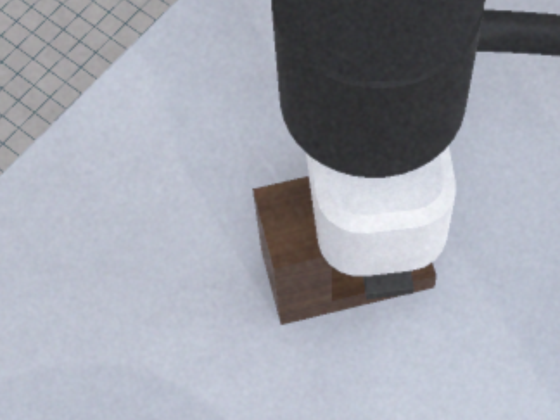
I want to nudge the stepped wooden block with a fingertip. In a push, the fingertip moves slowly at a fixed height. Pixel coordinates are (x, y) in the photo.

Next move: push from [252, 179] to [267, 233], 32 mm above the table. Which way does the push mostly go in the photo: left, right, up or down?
down

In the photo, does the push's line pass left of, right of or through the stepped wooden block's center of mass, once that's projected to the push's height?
Left of it

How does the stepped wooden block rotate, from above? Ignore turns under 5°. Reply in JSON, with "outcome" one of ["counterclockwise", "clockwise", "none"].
{"outcome": "counterclockwise"}
